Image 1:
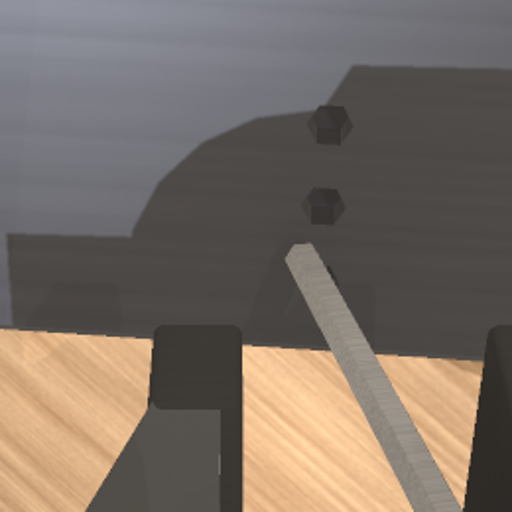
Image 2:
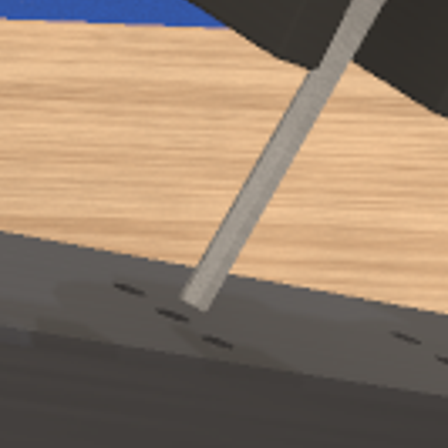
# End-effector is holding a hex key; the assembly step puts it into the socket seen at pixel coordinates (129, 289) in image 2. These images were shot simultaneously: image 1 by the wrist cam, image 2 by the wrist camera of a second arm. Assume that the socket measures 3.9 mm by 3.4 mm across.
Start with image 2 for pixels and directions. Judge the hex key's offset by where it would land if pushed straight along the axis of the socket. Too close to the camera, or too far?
Too close.

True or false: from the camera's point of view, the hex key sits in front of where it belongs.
True

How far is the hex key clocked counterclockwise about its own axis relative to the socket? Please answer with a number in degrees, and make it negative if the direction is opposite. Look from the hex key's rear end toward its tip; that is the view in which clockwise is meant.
2

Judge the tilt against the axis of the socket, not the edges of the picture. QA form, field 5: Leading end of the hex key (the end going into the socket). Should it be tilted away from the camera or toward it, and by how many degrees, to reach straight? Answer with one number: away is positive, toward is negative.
10°

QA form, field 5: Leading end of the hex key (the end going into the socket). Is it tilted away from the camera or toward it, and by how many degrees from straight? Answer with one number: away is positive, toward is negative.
-10°

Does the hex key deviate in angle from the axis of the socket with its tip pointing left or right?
left
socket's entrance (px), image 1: (330, 125)
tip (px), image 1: (301, 257)
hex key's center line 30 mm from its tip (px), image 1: (408, 456)
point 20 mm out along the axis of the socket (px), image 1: (328, 230)
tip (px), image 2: (191, 305)
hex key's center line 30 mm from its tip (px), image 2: (351, 26)
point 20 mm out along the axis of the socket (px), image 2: (195, 94)
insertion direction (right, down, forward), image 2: [-0.32, 0.91, 0.28]
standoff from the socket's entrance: 2 mm
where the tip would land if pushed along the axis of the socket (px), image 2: (184, 327)
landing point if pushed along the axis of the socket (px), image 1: (302, 245)

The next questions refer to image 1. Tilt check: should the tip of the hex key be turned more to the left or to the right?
right

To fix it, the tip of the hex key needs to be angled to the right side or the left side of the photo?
It needs to be angled to the right side.

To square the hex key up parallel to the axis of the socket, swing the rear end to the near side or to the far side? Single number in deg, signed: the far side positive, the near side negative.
0
